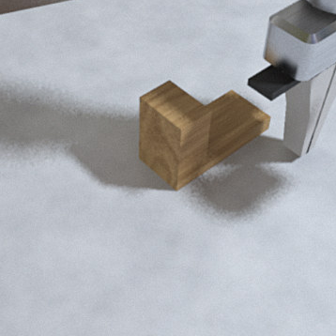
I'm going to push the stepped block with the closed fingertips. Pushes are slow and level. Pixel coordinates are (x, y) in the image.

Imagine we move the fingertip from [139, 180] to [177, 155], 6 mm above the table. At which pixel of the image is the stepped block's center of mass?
[190, 133]

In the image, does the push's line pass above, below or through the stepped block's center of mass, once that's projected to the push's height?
Through it

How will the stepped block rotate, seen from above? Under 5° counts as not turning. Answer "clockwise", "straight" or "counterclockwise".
straight
